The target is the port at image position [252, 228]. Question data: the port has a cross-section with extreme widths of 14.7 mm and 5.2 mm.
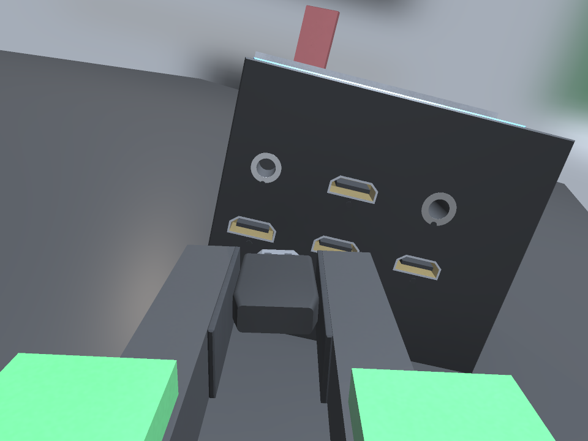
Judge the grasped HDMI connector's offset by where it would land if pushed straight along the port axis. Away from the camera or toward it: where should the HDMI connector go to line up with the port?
Toward it
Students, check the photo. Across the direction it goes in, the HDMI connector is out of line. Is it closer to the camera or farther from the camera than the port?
Farther
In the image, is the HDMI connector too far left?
No
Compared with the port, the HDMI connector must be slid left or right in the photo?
Left
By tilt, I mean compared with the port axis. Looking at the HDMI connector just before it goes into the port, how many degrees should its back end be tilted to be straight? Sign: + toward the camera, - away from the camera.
-5.1°
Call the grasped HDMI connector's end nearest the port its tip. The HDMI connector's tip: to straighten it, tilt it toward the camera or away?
Toward, by 5.1°.
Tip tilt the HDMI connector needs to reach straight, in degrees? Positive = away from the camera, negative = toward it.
-5.1°
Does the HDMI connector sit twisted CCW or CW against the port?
It sits twisted 11.3° CCW.
